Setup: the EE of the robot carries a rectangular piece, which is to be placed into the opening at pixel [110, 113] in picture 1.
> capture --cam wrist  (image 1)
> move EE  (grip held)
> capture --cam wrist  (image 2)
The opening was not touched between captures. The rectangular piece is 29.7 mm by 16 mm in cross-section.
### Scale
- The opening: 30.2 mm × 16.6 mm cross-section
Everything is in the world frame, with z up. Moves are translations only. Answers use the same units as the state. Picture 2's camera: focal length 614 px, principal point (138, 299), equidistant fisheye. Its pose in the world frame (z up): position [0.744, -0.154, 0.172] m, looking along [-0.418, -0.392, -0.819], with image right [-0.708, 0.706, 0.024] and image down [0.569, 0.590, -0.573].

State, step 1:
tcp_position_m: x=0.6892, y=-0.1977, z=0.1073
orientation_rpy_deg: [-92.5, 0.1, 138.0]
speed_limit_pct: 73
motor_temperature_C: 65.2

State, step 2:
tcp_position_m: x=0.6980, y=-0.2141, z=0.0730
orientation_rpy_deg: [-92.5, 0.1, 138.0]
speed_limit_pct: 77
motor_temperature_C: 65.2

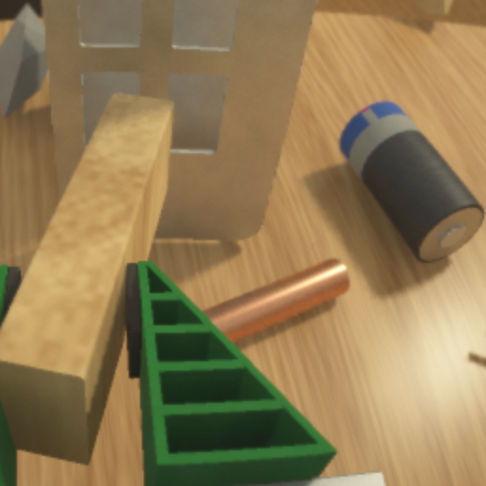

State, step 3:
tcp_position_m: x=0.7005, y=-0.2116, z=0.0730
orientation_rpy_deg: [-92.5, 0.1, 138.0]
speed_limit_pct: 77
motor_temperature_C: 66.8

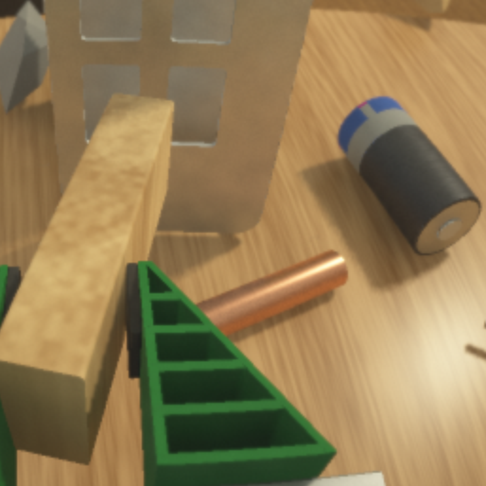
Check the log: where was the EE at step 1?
x=0.6892, y=-0.1977, z=0.1073
